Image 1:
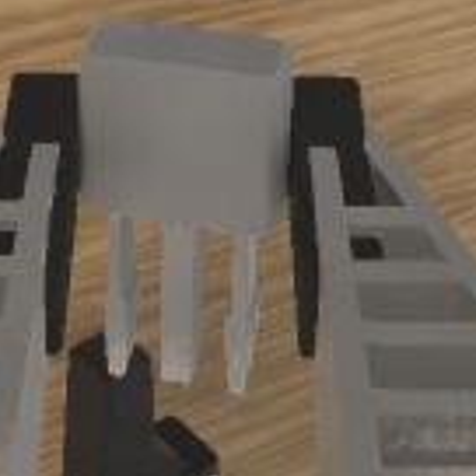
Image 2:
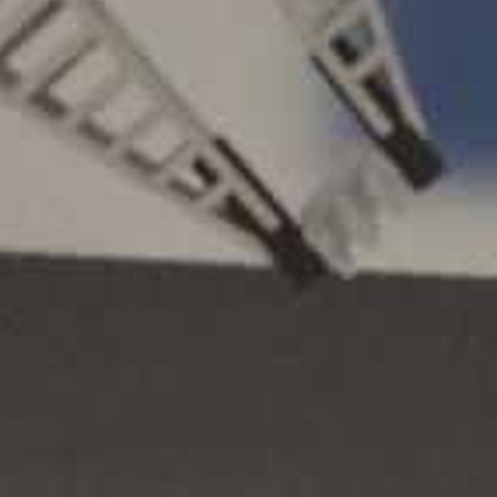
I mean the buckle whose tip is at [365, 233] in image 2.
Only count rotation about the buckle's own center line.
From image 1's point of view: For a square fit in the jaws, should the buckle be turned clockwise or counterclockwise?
counterclockwise
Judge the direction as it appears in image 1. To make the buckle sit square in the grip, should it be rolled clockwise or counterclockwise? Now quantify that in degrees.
counterclockwise, 11.1 deg
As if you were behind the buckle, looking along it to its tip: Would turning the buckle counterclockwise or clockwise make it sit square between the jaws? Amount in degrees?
counterclockwise, 11.1 deg
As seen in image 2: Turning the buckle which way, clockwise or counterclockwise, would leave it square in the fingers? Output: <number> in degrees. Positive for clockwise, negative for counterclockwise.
+11.1
